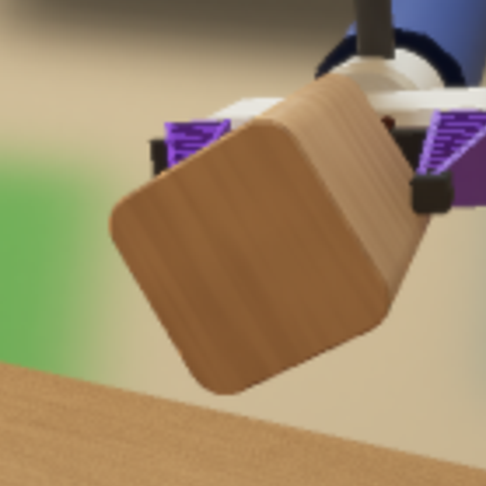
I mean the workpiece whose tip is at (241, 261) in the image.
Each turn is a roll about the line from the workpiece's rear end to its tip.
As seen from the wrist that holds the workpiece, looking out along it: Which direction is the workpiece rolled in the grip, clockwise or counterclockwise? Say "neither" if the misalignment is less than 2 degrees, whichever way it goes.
clockwise
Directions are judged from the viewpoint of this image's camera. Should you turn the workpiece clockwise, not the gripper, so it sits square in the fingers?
yes
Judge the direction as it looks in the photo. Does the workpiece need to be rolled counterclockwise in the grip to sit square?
no
